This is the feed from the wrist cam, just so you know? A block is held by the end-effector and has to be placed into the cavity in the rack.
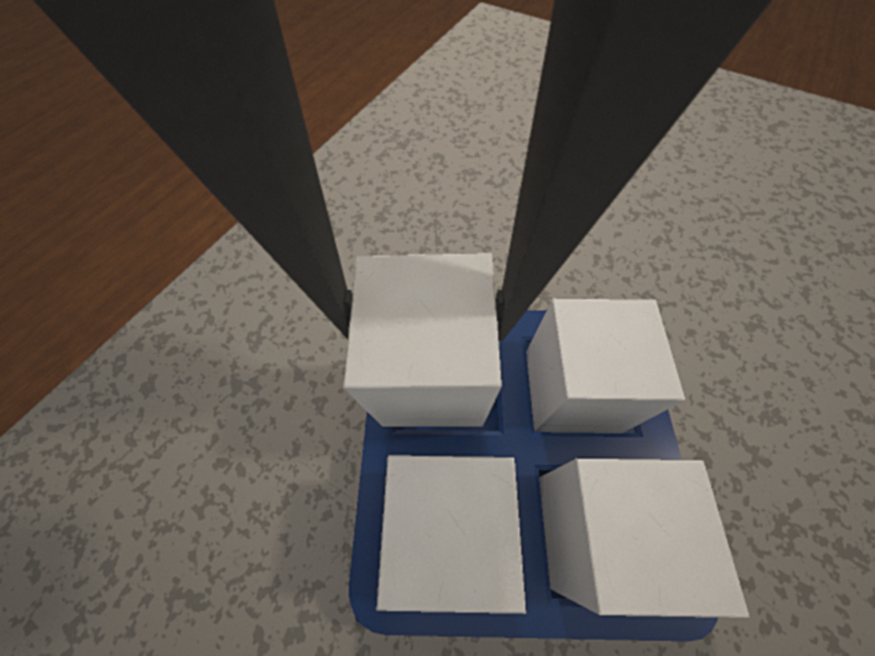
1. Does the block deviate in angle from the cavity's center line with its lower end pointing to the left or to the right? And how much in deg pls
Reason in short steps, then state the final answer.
Lower end at (432, 378)
50 mm back along its center line: (425, 334)
If it were straight, that would be at (430, 323)
The difference has a component of 4.5 px to the left
At about 3.15 px/mm, that's 4.5 / 3.15 = 1.4 mm
Its back end leans asin(1.4 / 50) = 2° that way, so its lower end points to the right
Answer: right, 2°

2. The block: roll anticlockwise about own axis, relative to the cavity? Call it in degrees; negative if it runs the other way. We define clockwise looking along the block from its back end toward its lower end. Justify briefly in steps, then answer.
Across its lower end, its midline runs from (385, 378) to (480, 377)
Matched to the cavity, that would run from (385, 377) to (480, 378)
So it's rolled about 1° anticlockwise
Answer: 1

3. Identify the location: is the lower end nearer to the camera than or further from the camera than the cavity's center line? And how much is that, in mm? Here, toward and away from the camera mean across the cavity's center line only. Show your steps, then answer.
Lower end at (432, 378), cavity at (448, 381)
Gap along the axis ≈ 15.1 mm
Pushed straight in, it lands at (433, 389)
Its miss has a component of 8.2 px nearer to the camera
Scale that way ≈ 2.02 px/mm
Offset = 8.2 / 2.02 = 4.1 mm
Answer: nearer, 4.1 mm

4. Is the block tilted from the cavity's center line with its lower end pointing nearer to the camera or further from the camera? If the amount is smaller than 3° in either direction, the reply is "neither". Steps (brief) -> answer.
Lower end at (432, 378)
50 mm back along its center line: (425, 334)
If it were straight, that would be at (430, 323)
The difference has a component of 10.5 px nearer to the camera
At about 2.79 px/mm, that's 10.5 / 2.79 = 3.8 mm
Its back end leans asin(3.8 / 50) = 4° that way, so its lower end points further from the camera
Answer: further
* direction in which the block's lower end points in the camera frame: [0.03, 0.40, 0.92]
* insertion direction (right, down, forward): [0.00, 0.47, 0.88]
